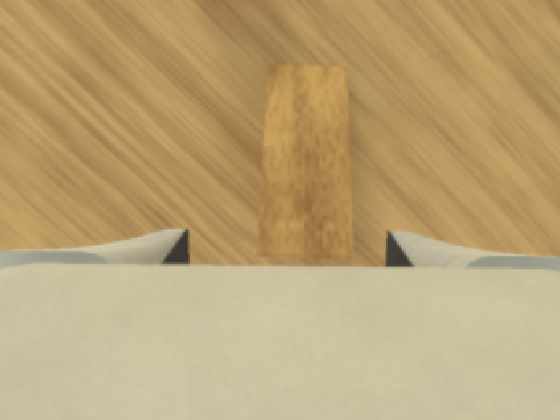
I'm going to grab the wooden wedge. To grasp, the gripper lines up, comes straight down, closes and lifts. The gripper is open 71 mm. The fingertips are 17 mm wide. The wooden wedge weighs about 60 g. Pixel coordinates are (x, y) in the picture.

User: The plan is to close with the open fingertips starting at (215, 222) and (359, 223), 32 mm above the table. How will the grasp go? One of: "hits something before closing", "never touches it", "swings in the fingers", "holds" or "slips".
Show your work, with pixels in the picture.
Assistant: Way in: clear.
The fingers overlap it by 17 mm from their tips.
Width at the pads: 44 mm
Once gripped, the pads press on it head-on.
Weight: about 60 g
Center of mass: (304, 172), 22 mm horizontally from the middle of where it's gripped
The pads can hold that.
Answer: holds
